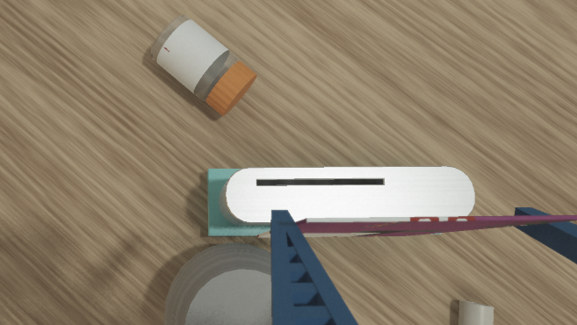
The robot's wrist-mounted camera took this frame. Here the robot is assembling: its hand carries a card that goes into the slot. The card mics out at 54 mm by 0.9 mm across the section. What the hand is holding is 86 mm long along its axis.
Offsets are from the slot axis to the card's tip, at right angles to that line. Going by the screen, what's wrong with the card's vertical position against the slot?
It's low

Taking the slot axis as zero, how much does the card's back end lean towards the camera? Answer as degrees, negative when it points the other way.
+1.1

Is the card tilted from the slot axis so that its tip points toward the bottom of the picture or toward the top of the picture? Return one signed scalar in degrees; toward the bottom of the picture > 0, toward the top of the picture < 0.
+2.5

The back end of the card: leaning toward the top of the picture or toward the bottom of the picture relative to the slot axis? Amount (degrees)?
2.5 degrees up

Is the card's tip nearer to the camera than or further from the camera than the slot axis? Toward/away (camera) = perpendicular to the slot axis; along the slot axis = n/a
Nearer

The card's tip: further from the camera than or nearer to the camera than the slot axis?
Nearer
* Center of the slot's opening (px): x=320, y=182
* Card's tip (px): x=330, y=235
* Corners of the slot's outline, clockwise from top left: x=257, y=179, x=383, y=178, x=383, y=184, x=257, y=185
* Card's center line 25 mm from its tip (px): x=350, y=232
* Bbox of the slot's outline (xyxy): [257, 178, 383, 185]
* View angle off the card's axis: 14.9 degrees
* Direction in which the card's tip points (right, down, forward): [0.02, 0.25, 0.97]
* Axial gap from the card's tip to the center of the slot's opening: 27 mm
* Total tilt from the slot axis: 2.7 degrees
